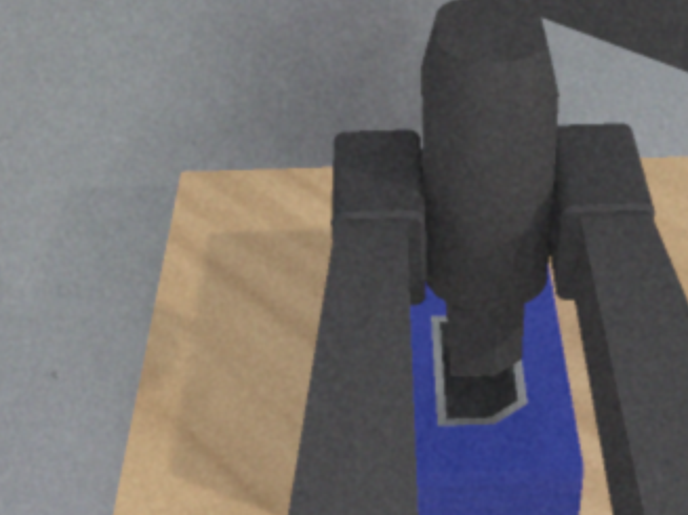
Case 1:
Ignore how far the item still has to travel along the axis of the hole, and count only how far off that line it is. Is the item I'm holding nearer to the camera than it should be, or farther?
It's nearer than it should be.
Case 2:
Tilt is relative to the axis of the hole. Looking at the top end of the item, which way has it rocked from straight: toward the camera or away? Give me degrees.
Away from the camera, 3°
